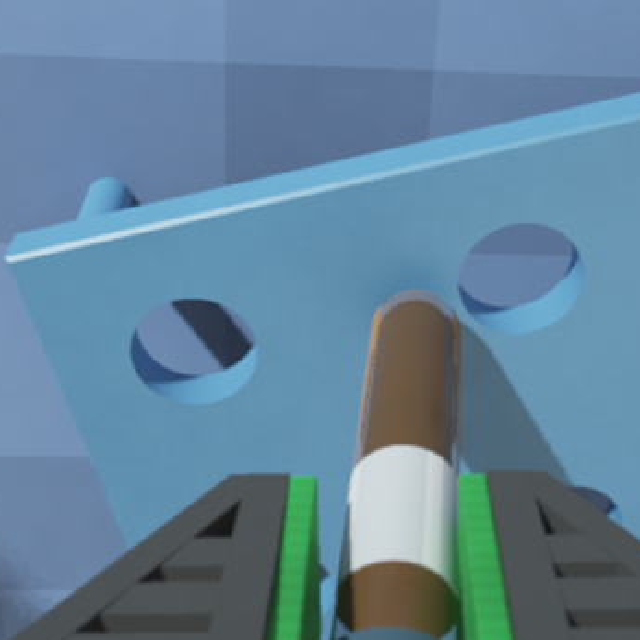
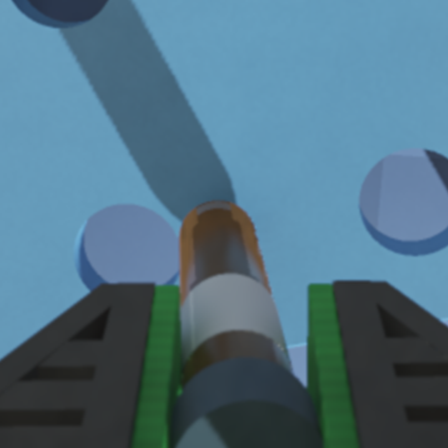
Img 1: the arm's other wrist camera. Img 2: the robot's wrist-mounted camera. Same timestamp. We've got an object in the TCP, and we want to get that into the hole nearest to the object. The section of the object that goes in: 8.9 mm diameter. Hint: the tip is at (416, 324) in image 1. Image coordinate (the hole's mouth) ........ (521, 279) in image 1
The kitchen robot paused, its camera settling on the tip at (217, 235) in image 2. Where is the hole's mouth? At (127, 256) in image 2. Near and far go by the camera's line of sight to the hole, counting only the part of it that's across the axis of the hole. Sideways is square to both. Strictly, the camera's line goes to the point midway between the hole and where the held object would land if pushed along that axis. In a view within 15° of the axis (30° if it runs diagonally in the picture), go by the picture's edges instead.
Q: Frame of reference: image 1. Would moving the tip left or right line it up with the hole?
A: Right
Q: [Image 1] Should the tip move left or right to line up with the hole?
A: Right
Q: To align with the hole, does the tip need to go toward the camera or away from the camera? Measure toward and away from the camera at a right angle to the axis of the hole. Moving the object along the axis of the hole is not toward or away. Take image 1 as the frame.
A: Toward
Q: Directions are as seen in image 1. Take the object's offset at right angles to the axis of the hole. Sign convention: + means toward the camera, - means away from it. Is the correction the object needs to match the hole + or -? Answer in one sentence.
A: The correction is +.
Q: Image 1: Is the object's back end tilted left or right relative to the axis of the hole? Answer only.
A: Left
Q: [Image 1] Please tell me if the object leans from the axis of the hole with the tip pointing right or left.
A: Right
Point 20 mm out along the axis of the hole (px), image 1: (562, 393)
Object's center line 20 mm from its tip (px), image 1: (407, 451)
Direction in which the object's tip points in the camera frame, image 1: [0.06, -0.47, 0.88]
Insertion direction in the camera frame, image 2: [0.06, -0.17, 0.98]
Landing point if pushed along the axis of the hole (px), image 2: (218, 229)
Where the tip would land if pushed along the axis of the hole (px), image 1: (414, 313)
